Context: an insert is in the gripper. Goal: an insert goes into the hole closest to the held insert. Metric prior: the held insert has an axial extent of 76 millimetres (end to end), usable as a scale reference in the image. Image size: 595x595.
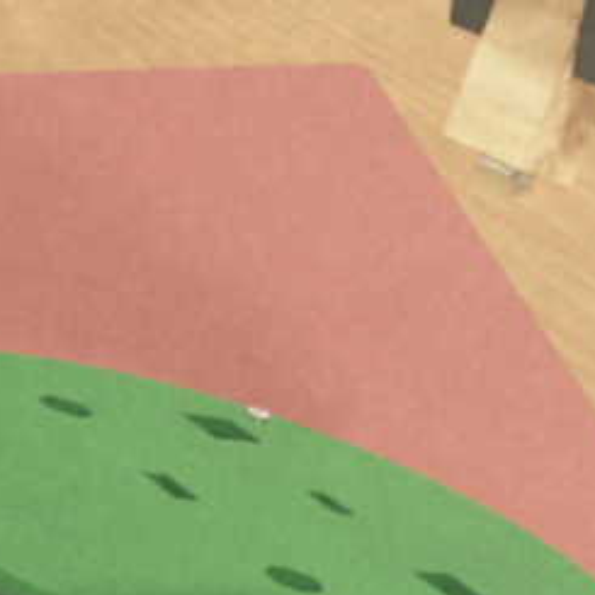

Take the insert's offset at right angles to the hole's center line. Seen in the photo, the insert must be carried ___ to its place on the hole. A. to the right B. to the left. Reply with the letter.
B

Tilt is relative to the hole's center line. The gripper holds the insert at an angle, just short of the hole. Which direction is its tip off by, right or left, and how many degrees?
Left, 2 degrees

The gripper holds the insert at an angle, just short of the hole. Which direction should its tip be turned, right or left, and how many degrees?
Right, 2 degrees

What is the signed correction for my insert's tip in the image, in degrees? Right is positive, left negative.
2°

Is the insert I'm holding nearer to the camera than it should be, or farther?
It's nearer than it should be.
